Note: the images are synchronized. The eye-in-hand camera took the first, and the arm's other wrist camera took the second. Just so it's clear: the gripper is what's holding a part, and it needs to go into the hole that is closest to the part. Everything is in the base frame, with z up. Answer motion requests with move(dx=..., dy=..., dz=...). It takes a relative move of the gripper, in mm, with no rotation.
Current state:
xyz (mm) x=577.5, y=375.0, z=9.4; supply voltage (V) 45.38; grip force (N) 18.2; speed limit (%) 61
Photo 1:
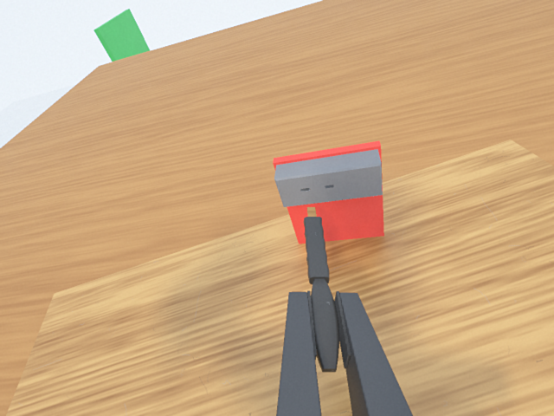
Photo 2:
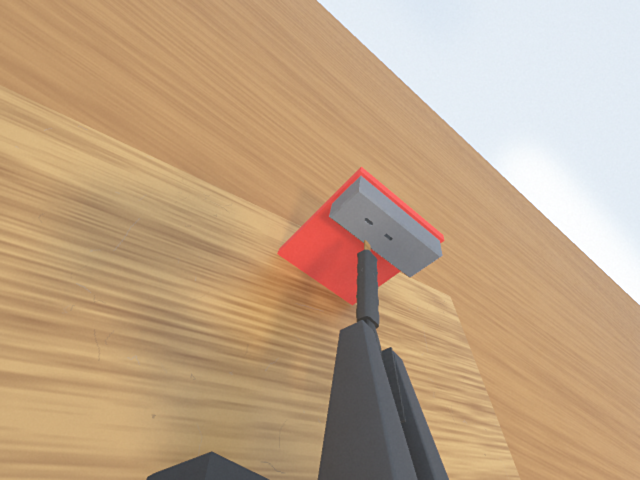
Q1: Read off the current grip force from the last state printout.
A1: 18.2 N
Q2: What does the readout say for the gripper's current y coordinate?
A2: 375.0 mm
